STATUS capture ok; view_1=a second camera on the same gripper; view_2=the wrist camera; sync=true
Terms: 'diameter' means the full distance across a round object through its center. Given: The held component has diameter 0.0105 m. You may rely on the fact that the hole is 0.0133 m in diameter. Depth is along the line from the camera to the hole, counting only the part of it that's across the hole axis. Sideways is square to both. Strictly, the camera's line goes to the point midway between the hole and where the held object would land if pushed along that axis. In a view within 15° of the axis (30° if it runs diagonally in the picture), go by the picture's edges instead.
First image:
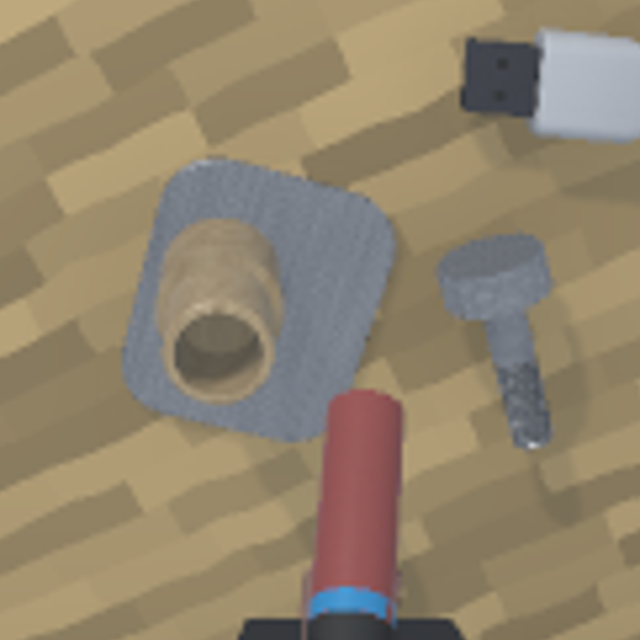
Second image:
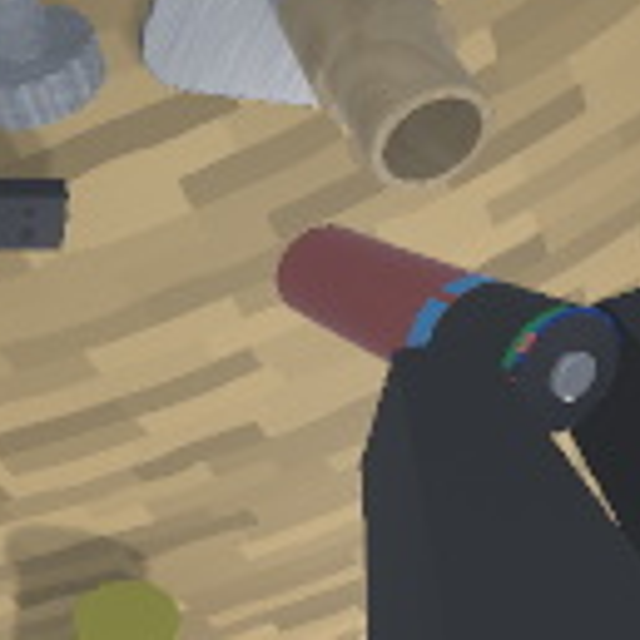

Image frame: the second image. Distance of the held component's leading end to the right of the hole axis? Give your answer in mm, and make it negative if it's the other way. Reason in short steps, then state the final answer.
Leading end at [320, 269], hole at [433, 140]
Gap along the axis ≈ 19.2 mm
Pushed straight in, it lands at [277, 164]
Its miss has a component of 149.6 px left
Scale that way ≈ 8.46 px/mm
Offset = 149.6 / 8.46 = 17.7 mm
So: -17.7
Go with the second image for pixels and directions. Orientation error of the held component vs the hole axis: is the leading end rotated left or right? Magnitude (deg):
left, 20 degrees
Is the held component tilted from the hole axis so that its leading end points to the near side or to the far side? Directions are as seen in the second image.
far side
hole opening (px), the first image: [218, 354]
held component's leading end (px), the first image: [365, 409]
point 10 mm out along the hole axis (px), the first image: [217, 382]
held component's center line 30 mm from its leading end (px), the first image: [351, 613]
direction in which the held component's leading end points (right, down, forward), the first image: [0.10, -0.88, 0.46]
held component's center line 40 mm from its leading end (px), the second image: [537, 361]
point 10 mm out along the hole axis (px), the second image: [463, 188]
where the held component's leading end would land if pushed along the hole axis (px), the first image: [353, 354]
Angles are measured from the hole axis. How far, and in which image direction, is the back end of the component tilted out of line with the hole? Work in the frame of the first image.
10° to the left
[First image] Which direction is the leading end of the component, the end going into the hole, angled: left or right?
right
